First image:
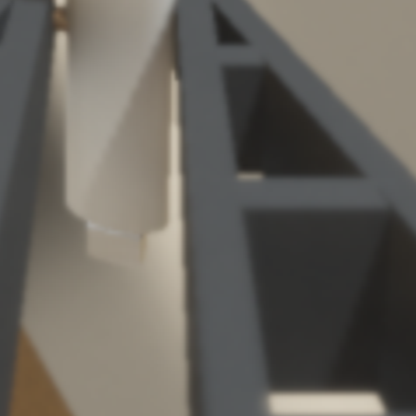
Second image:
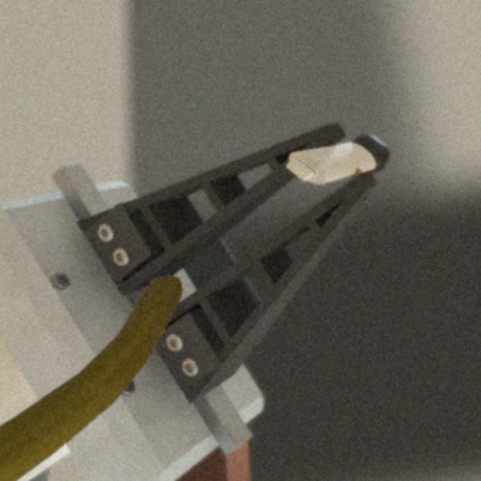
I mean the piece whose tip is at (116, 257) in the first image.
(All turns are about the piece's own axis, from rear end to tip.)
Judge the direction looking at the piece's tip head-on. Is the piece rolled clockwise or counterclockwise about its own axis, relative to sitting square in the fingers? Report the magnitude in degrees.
Counterclockwise, 20°
